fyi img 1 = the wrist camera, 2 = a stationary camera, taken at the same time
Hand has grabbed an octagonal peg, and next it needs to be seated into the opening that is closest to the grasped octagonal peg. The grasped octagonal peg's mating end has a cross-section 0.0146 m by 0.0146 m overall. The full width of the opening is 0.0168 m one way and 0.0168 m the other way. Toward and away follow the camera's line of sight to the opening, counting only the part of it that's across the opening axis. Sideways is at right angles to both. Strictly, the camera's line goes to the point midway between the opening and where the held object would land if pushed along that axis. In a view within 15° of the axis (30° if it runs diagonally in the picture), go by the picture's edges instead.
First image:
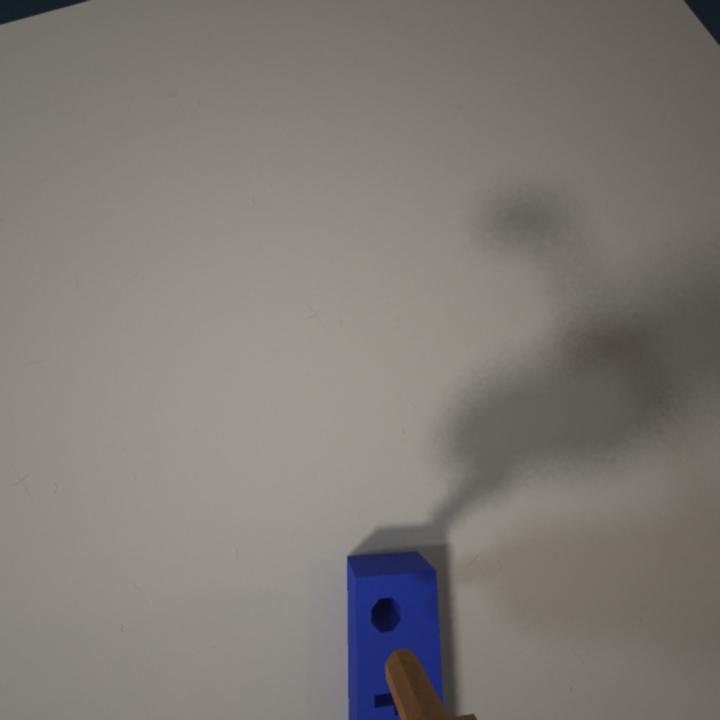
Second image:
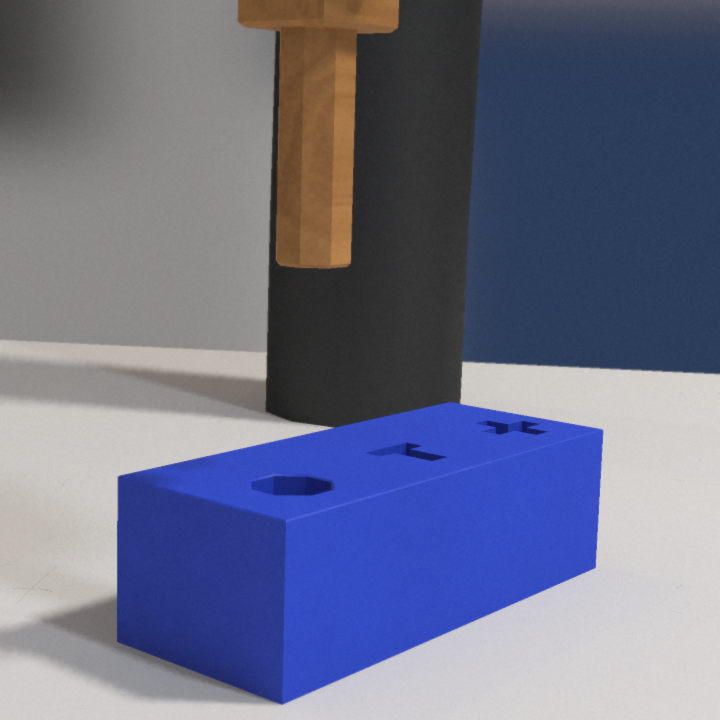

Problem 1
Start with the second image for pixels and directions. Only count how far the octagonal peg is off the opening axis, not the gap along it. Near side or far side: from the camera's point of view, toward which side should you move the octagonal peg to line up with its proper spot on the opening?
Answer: Far side
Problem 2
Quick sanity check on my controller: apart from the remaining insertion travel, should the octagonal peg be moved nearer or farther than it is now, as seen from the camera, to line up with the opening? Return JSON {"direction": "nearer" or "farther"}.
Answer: {"direction": "farther"}
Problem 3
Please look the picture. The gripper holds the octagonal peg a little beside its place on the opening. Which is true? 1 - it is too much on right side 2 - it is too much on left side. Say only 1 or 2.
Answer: 1
